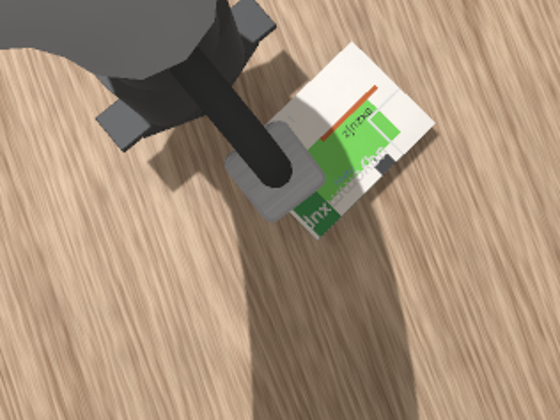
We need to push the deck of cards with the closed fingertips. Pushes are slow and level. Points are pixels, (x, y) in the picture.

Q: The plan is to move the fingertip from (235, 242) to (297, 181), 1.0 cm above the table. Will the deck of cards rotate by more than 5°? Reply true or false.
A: false
